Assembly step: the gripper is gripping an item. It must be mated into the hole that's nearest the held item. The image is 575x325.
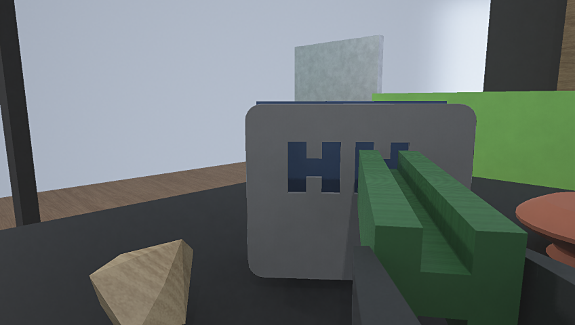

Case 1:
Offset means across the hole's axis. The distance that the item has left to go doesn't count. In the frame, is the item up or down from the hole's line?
It's down from the line in the frame.
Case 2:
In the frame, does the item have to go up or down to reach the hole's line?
It has to go up in the frame.
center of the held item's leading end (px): [386, 178]
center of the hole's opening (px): [381, 168]
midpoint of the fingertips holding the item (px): [432, 273]
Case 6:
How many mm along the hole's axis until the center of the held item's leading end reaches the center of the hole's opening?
Unclear when looking along the axis: probably 15 to 40 mm. A look from the side would settle it.
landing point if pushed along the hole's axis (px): [380, 170]
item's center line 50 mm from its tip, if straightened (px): [409, 202]
